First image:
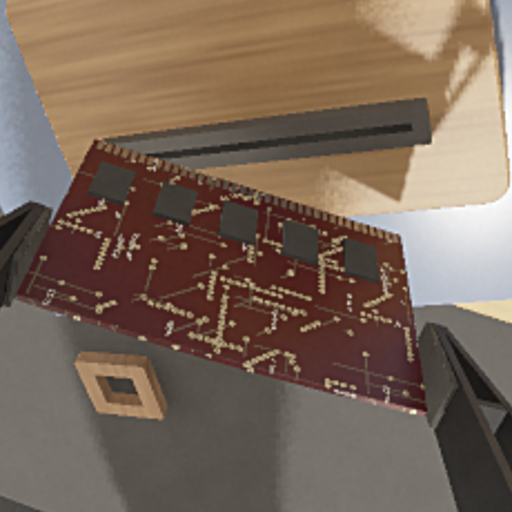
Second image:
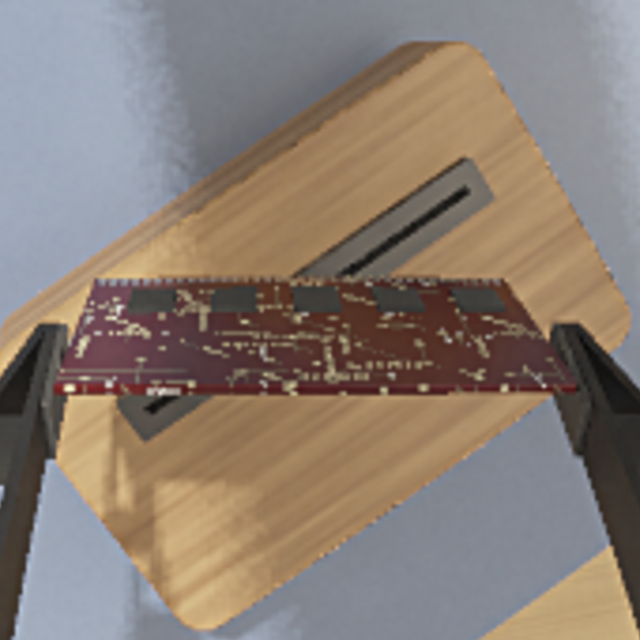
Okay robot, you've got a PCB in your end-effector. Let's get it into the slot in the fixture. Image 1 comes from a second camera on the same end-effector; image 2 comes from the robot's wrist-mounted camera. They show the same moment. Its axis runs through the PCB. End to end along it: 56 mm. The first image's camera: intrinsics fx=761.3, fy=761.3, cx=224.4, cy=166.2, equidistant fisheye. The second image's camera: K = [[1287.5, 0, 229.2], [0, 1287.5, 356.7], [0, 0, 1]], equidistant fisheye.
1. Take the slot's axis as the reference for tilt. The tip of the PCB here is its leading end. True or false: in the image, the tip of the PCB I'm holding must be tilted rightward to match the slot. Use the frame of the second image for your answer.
False
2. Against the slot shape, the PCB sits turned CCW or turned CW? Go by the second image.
CW
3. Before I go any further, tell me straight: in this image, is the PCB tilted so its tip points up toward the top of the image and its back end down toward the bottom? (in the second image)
Yes
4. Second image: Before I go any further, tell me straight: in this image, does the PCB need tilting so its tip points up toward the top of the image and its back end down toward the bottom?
No
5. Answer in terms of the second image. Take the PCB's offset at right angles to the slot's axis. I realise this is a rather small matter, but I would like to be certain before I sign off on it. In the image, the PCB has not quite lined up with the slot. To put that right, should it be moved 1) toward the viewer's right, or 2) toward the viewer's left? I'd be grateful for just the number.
1
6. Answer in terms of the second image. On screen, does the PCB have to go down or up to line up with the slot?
Down
